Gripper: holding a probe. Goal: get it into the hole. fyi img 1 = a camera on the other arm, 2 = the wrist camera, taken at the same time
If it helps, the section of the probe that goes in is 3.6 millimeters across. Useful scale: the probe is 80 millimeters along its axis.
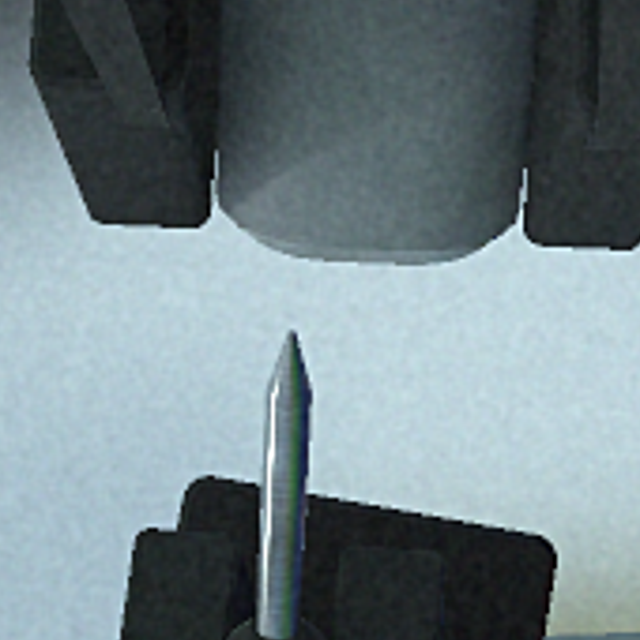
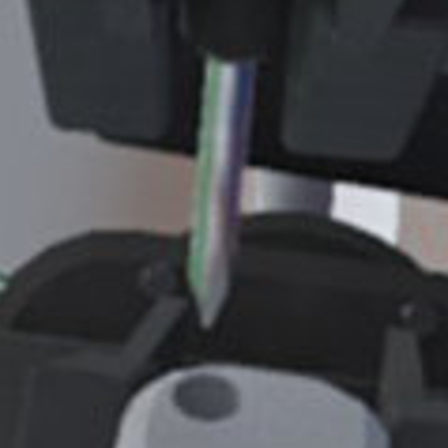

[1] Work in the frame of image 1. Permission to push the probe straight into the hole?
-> Yes. It's lined up and straight, so push it straight in.
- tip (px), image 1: (291, 330)
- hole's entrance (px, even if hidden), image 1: (304, 234)
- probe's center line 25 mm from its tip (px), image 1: (279, 600)
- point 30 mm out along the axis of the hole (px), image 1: (289, 569)
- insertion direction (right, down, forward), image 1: [0.08, -0.91, -0.42]
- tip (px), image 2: (206, 324)
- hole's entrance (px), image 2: (207, 397)
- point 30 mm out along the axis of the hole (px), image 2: (236, 111)
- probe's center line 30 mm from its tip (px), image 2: (235, 23)
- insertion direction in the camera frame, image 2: [-0.11, 0.81, 0.58]
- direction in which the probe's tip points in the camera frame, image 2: [-0.10, 0.81, 0.58]
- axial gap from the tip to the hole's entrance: 8 mm
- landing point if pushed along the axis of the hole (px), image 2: (198, 400)
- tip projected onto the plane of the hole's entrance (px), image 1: (296, 231)
